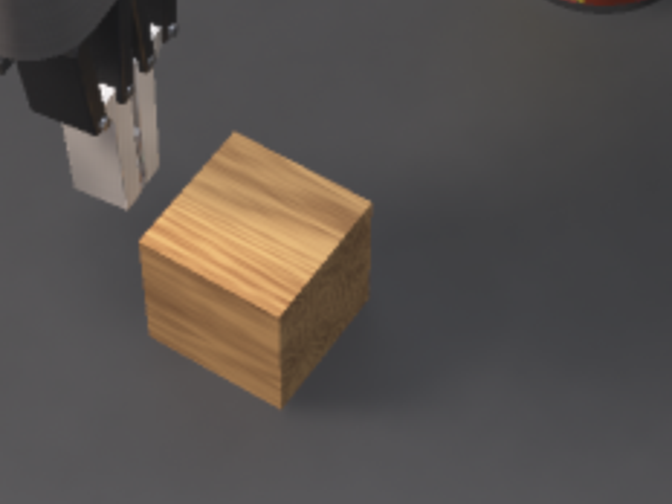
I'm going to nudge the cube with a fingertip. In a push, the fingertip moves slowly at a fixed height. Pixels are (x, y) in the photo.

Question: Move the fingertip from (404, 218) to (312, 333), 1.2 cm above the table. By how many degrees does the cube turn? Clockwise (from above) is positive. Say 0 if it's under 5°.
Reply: 51
